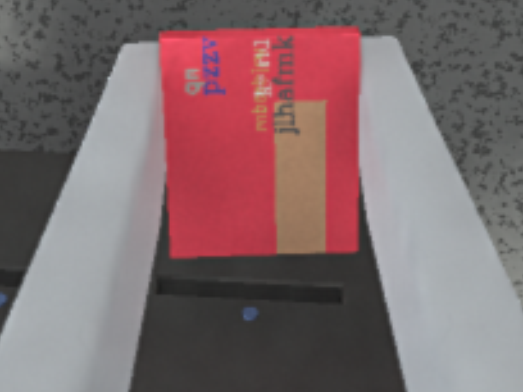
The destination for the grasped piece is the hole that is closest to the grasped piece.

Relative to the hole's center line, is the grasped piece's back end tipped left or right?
left

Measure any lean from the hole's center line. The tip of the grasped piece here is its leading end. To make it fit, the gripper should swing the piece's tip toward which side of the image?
Left

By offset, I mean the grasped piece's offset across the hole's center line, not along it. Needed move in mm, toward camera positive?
-4.7 mm

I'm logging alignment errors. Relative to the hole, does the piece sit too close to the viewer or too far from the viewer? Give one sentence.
It sits too close to the viewer.

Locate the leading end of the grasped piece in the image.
(264, 250)

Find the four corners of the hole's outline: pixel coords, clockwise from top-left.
(160, 275), (341, 285), (342, 302), (158, 292)

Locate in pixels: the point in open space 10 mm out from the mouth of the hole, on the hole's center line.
(255, 229)

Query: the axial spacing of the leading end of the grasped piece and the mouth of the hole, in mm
10.8

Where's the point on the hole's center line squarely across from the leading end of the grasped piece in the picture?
(255, 224)
